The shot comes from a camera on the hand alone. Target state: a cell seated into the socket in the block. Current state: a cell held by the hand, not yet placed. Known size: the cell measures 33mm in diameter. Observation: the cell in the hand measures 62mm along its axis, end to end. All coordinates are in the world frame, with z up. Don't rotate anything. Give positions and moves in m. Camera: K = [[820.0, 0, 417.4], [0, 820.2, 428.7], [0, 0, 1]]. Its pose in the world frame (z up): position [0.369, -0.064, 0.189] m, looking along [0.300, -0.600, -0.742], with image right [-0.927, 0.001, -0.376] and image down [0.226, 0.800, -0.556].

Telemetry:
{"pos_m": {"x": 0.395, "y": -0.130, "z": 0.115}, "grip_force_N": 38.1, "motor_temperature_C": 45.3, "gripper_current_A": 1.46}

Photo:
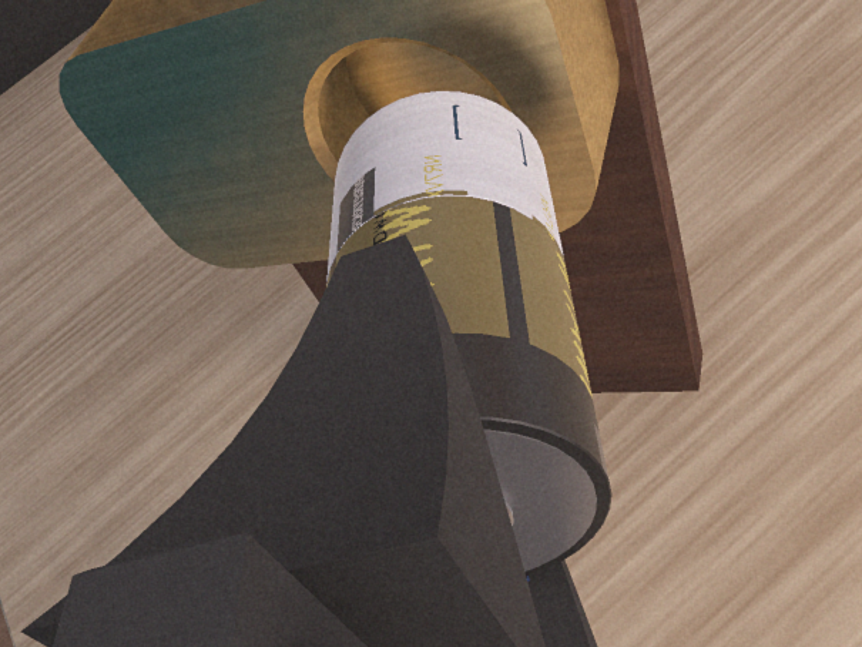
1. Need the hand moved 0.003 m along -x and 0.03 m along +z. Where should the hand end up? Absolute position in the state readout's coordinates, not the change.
{"x": 0.392, "y": -0.130, "z": 0.145}
